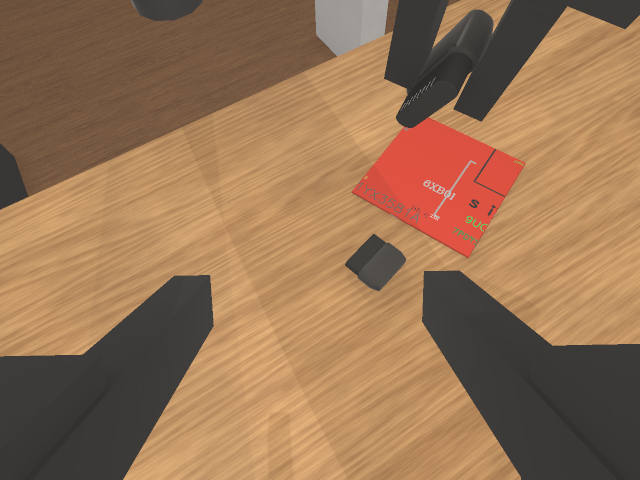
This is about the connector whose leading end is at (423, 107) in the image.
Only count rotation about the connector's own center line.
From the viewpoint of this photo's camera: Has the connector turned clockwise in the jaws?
yes
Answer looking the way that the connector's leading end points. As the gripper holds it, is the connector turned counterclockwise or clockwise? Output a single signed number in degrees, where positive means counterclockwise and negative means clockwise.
18.7
